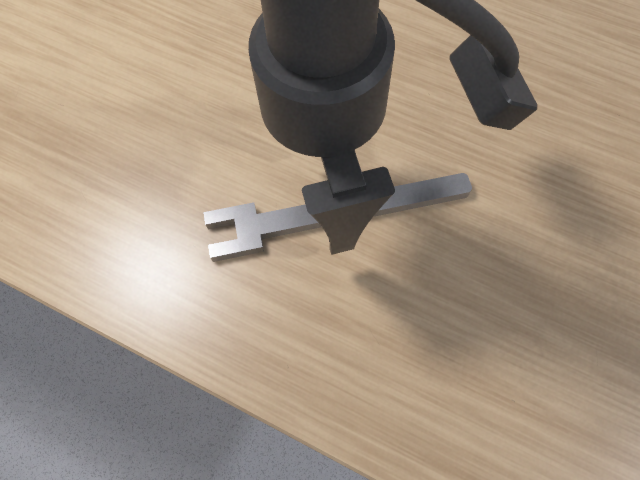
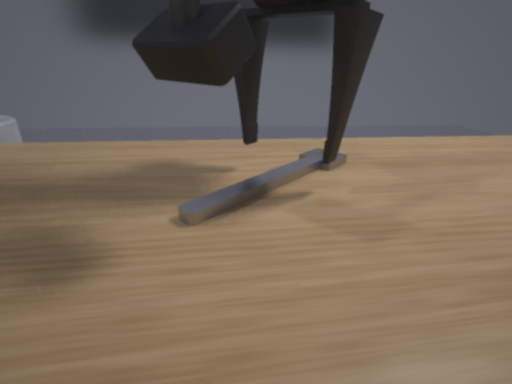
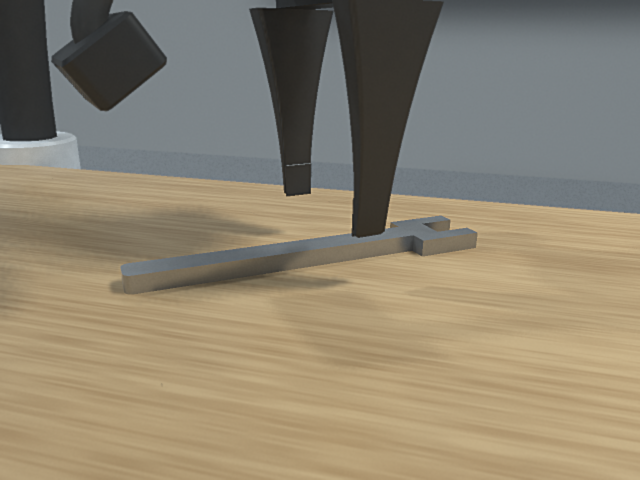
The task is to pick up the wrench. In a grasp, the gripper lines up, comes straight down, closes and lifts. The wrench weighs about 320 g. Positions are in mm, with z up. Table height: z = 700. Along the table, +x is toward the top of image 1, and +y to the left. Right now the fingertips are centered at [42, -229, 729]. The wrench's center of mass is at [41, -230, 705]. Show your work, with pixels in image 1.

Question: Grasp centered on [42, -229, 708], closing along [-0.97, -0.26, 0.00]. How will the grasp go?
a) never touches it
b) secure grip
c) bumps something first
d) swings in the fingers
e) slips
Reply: Open fingertips: [313, 165] and [340, 257]
Their height above the table: 8 mm
Way in: clear.
The fingers overlap it by 3 mm from their tips.
Width at the pads: 17 mm
Once gripped, the pads press on it head-on.
Weight: about 320 g
Center of mass: [327, 212], 0 mm horizontally from the middle of where it's gripped
The pads can hold that.
Answer: b
